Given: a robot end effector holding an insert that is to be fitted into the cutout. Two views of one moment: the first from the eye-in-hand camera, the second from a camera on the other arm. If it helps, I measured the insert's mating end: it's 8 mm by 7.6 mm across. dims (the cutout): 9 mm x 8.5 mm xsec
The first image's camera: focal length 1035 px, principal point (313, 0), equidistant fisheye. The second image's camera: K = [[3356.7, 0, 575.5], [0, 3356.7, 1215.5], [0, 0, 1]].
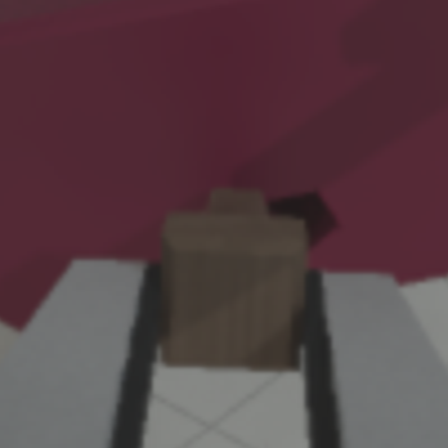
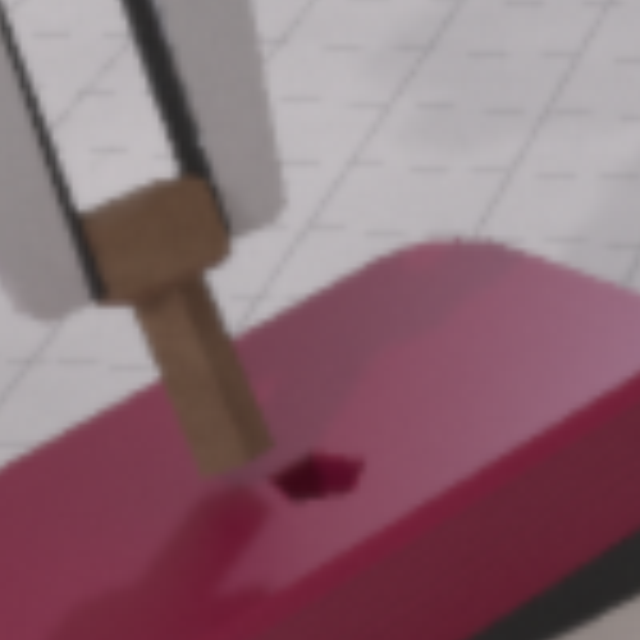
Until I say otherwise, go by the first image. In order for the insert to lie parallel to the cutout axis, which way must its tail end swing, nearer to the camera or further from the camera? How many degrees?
23 degrees further
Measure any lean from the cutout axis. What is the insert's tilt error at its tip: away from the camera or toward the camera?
The tip is off by 23° away from the camera.
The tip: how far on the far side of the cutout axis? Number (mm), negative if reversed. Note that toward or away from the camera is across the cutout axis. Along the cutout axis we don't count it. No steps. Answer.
-4
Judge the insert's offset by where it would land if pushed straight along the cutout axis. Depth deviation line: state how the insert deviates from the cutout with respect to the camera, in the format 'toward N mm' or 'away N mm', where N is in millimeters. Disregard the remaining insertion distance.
toward 4 mm
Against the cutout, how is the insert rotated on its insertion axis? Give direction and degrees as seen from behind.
Clockwise 15°
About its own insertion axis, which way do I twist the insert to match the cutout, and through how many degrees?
Counterclockwise, through 15 degrees.
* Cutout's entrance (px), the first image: (298, 224)
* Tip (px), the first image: (235, 220)
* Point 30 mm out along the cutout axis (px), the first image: (327, 436)
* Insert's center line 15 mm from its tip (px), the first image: (233, 266)
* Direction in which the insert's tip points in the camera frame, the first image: [-0.06, -0.07, 1.00]
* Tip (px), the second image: (234, 462)
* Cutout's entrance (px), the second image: (318, 476)
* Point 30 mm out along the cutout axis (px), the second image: (267, 184)
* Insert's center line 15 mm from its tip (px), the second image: (172, 312)
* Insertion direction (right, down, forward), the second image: [0.10, 0.73, 0.67]
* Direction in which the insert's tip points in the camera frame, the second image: [0.35, 0.85, 0.39]
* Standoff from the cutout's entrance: 3 mm
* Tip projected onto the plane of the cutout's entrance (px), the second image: (239, 489)
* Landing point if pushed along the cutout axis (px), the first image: (234, 202)
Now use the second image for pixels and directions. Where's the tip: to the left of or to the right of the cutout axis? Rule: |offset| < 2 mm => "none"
Left
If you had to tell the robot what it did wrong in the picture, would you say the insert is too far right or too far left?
I'd say it's too far left.
